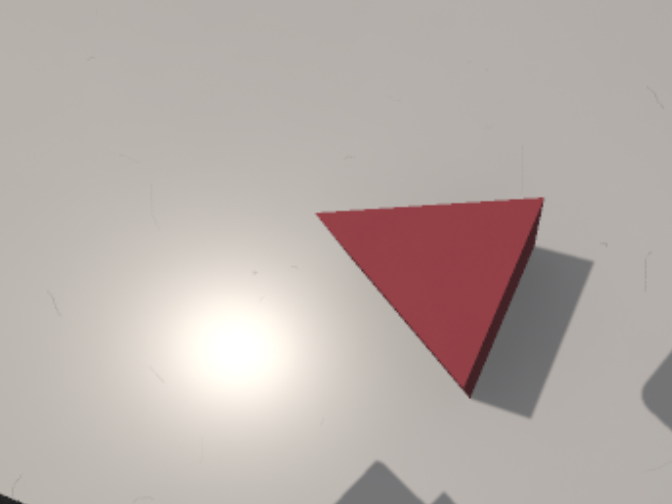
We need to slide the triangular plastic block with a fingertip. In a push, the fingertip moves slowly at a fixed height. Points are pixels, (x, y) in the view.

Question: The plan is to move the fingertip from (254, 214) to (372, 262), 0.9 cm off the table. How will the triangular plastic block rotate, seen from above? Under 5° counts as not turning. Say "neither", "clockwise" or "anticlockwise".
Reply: neither
